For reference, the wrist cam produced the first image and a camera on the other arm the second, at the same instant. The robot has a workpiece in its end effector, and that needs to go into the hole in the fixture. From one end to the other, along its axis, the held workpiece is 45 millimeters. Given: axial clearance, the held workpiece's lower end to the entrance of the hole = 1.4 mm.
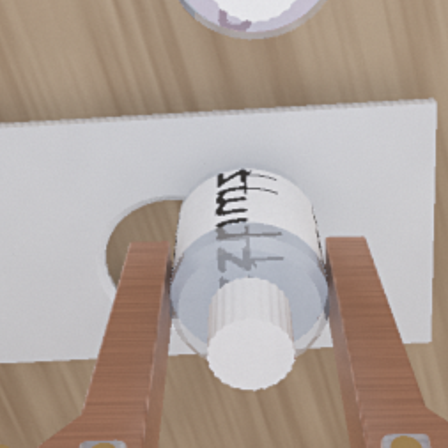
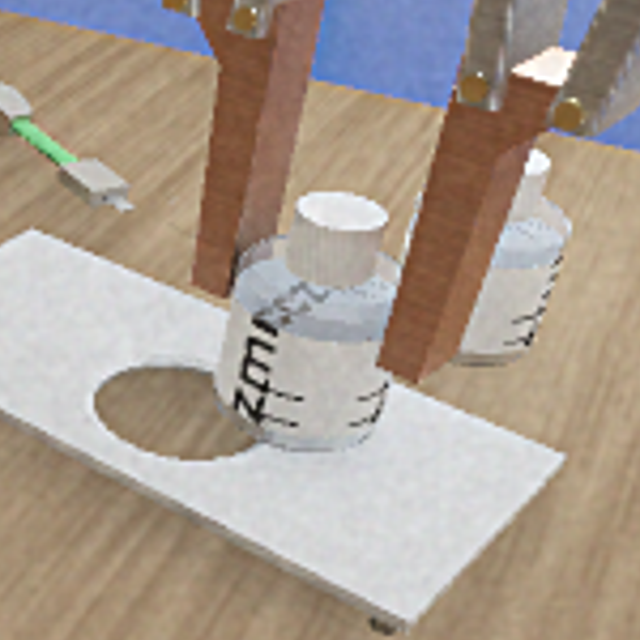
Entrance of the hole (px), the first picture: (175, 264)
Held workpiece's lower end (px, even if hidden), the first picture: (246, 219)
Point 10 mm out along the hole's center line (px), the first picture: (171, 290)
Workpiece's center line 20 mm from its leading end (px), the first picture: (248, 270)
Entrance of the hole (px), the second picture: (180, 404)
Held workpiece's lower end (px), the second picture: (293, 411)
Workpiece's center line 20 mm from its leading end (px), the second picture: (313, 327)
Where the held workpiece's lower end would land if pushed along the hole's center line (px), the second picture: (292, 416)
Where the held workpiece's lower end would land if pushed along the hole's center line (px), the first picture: (246, 216)

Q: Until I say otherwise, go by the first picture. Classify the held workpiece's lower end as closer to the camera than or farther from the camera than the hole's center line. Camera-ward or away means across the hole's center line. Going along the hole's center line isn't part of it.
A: Closer

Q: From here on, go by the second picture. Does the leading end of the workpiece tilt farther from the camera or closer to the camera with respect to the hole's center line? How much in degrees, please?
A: 0 degrees
